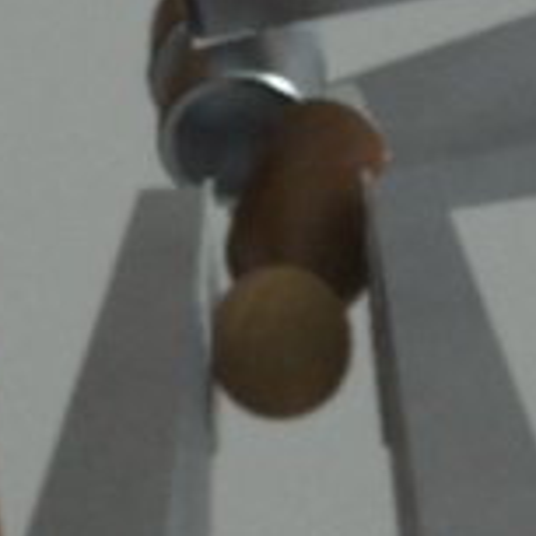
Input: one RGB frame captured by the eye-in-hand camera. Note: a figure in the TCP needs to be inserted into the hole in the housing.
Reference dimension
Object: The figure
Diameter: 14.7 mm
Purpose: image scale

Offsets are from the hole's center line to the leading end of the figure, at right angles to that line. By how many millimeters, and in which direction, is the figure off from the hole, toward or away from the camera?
1 mm toward the camera
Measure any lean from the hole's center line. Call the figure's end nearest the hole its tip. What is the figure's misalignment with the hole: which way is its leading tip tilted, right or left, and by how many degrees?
Right, 8.5 degrees
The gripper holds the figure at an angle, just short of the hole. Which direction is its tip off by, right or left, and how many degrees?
Right, 8.5 degrees
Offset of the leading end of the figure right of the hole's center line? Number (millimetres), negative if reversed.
9
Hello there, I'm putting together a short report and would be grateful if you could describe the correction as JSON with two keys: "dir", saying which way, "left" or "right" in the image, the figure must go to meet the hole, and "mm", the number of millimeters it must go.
{"dir": "left", "mm": 9}
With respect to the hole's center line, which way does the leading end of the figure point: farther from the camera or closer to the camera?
farther
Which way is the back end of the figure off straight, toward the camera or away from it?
Toward the camera, by 9.1°.
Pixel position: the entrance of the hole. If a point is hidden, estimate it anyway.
(238, 142)
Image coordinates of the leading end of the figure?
(319, 157)
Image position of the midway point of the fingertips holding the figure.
(291, 250)
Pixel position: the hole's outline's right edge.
(305, 139)
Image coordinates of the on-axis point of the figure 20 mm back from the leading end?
(299, 249)
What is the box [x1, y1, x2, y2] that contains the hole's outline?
[171, 86, 304, 197]
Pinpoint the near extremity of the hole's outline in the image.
(234, 86)
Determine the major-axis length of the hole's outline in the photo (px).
133
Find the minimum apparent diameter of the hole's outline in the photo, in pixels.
111
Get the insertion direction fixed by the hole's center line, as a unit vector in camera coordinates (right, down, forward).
[-0.02, -0.40, 0.92]
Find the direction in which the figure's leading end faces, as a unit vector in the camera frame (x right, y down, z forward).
[0.14, -0.26, 0.96]
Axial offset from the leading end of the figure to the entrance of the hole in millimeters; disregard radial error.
6 mm
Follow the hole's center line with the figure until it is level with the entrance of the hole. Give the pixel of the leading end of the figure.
(317, 128)
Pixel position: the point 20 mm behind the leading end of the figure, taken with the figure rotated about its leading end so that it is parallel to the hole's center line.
(331, 276)
